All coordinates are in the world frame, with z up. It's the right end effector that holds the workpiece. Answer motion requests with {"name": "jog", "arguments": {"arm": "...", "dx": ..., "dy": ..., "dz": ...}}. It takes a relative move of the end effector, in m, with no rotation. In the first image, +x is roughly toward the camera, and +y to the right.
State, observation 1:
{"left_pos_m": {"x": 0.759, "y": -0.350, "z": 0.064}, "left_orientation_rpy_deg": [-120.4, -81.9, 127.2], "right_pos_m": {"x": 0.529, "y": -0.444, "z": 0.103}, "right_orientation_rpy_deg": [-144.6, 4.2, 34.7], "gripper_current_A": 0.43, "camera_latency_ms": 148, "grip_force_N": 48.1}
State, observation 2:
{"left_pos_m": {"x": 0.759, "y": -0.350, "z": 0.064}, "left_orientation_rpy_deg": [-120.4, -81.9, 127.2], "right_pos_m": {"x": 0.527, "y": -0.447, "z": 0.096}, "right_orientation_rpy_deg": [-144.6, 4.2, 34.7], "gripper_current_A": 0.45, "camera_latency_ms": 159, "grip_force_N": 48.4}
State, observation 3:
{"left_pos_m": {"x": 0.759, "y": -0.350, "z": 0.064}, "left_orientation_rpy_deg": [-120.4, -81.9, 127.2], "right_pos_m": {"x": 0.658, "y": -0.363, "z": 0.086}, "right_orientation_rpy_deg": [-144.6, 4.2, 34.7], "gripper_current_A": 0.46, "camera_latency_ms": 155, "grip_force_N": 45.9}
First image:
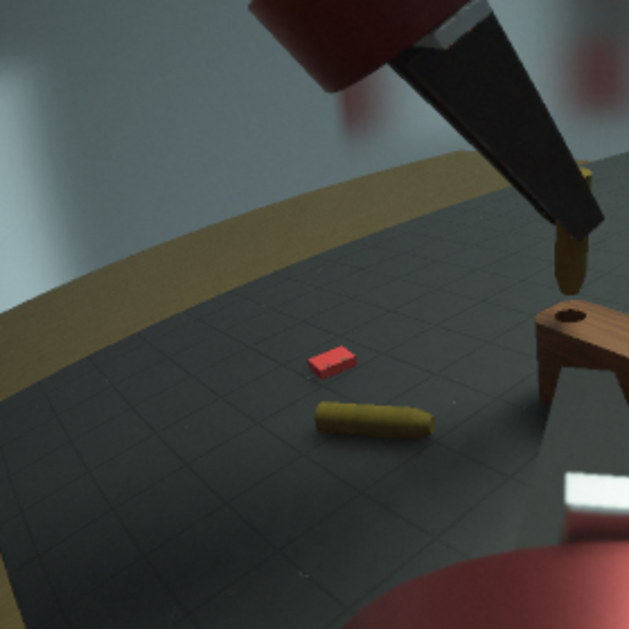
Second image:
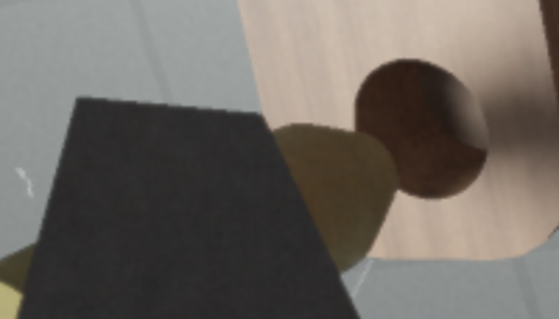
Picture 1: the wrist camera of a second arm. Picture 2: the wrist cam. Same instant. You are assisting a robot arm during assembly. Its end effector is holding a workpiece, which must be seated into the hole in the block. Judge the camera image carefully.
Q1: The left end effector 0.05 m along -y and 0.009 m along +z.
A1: {"name": "jog", "arguments": {"arm": "left", "dx": 0.000, "dy": -0.050, "dz": 0.009}}
